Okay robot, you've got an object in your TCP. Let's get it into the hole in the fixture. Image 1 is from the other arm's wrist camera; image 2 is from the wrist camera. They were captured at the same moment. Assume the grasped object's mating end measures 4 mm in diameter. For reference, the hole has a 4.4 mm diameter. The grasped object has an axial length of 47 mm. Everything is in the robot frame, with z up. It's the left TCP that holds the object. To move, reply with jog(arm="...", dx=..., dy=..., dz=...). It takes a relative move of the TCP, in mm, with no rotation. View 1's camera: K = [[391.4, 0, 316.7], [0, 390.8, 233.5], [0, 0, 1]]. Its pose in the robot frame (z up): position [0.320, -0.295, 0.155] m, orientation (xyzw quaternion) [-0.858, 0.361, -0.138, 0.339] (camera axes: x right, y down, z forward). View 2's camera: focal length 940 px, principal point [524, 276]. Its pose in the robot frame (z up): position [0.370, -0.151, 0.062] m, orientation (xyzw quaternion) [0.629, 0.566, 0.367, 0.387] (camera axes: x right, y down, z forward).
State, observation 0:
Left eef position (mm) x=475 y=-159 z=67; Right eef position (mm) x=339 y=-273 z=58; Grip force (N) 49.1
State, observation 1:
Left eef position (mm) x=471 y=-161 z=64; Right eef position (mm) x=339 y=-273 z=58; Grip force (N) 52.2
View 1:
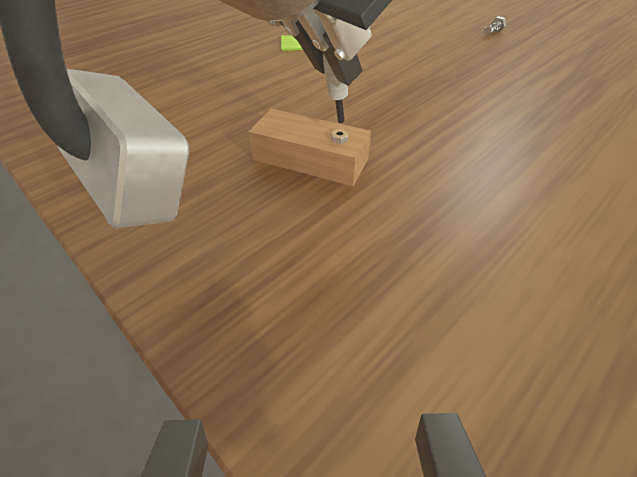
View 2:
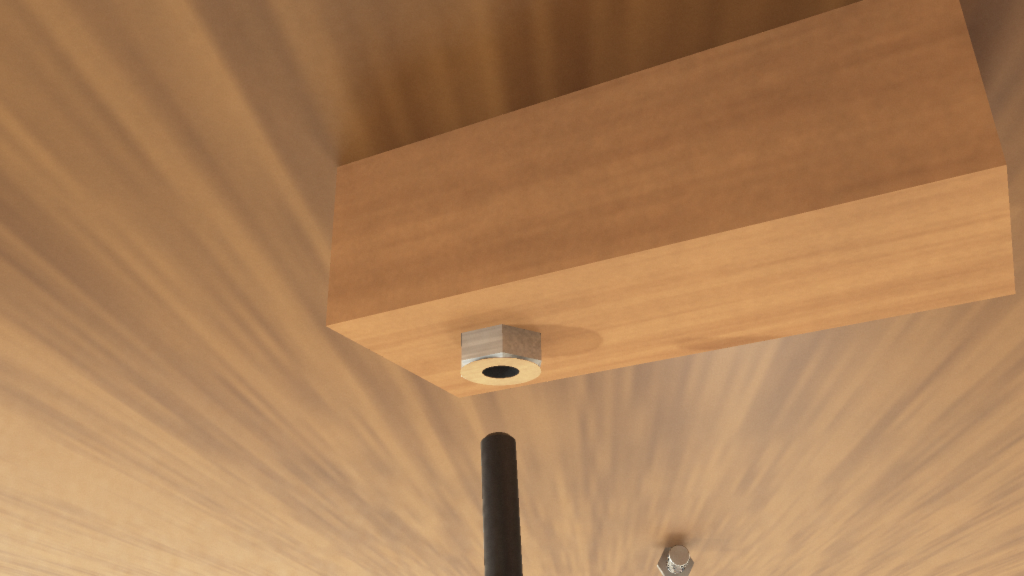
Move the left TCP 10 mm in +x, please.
jog(arm="left", dx=10, dy=0, dz=0)
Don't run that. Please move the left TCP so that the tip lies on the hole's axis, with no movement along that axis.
jog(arm="left", dx=0, dy=0, dz=0)
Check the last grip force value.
52.2 N
